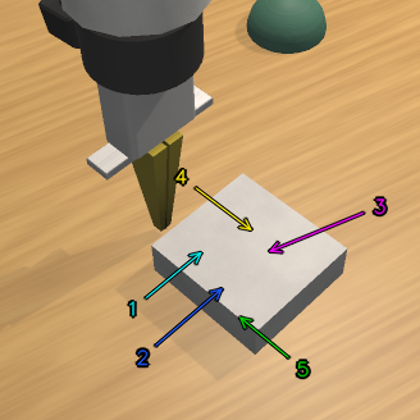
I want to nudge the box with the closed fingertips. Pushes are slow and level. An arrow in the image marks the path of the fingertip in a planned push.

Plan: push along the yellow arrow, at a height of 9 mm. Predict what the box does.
It slides, and turns clockwise by about 15° (seen from above).
